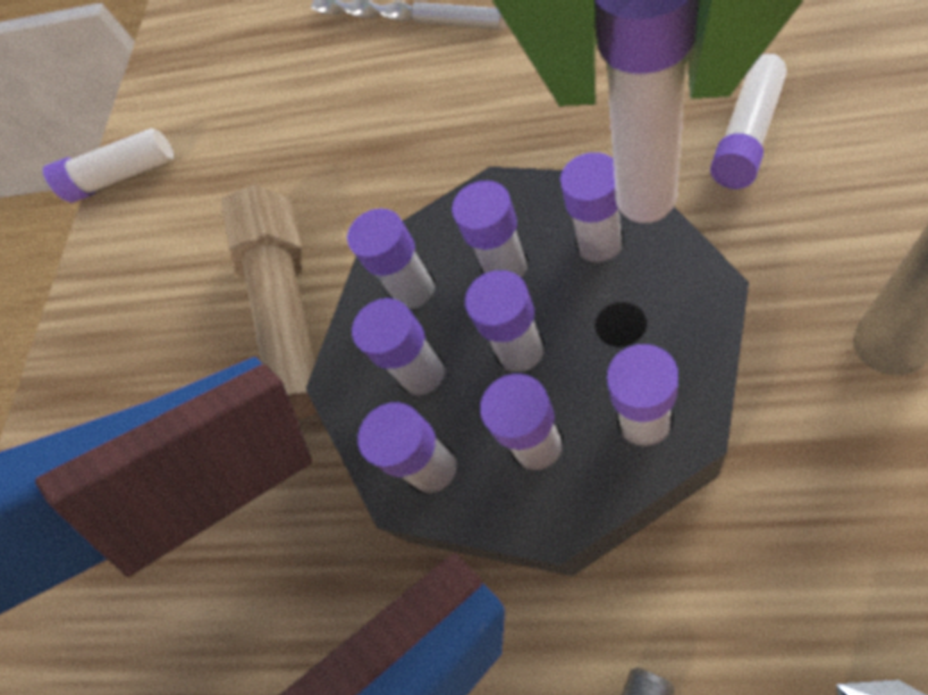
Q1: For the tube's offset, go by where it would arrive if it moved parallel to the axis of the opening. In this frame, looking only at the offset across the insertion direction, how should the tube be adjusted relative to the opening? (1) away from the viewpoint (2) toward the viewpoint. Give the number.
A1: 2
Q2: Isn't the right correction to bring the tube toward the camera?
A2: Yes
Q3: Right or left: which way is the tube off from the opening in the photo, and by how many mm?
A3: Right, 6.6 mm
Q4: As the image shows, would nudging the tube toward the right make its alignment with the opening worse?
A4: Yes
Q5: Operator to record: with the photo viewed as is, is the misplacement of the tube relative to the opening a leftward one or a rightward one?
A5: Rightward
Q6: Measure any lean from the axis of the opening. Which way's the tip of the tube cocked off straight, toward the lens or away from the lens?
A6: Away
